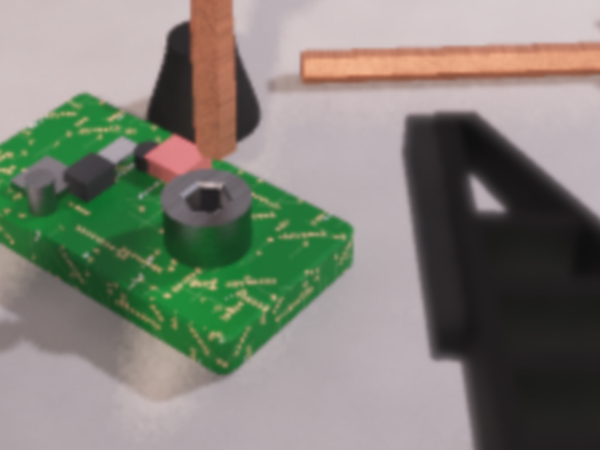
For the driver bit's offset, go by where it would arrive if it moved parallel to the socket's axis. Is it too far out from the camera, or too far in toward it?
Too far out from the camera, 3 mm.
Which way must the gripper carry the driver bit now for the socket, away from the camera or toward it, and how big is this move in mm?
Toward the camera, 3 mm.
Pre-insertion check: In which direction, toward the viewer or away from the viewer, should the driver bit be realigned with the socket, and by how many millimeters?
Toward the viewer, 3 mm
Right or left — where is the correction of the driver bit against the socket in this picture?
Left
